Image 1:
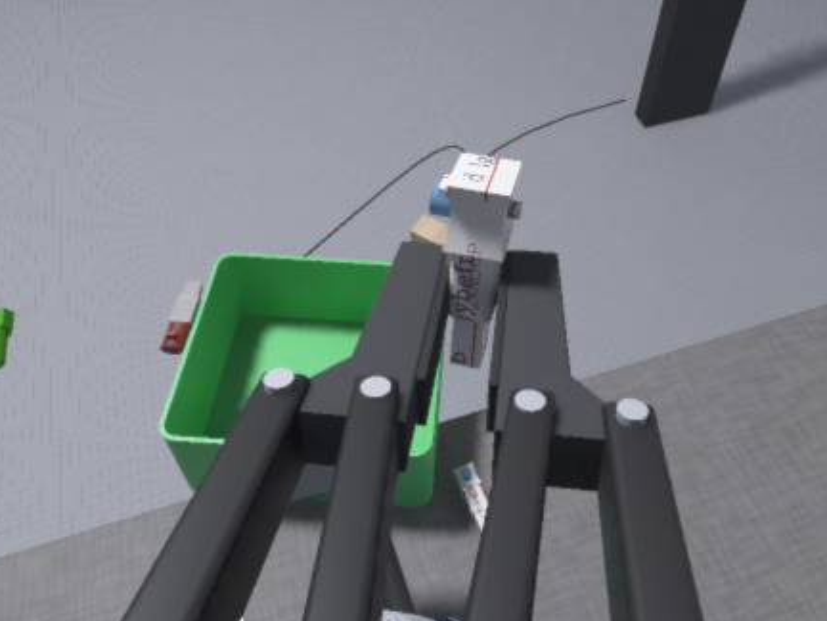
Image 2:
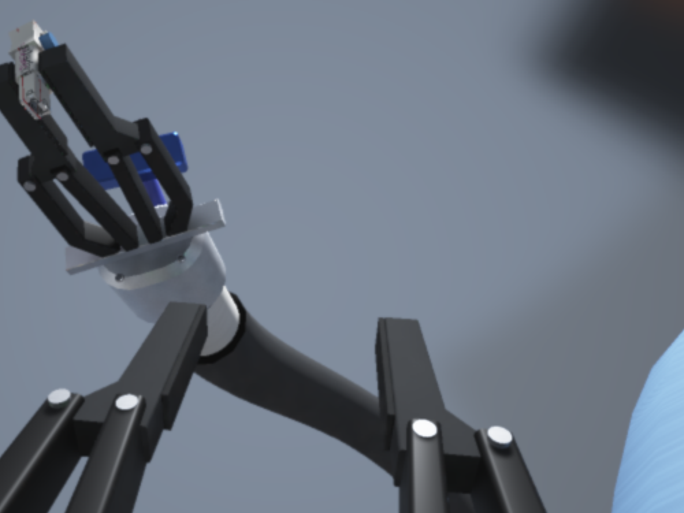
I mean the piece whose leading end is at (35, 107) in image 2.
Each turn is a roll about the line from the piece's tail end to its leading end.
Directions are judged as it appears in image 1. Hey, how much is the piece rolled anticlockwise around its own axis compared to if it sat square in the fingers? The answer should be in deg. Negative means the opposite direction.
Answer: -6

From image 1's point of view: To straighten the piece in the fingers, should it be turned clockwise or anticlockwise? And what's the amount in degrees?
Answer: 6° anticlockwise

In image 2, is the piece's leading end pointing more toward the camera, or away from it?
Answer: toward
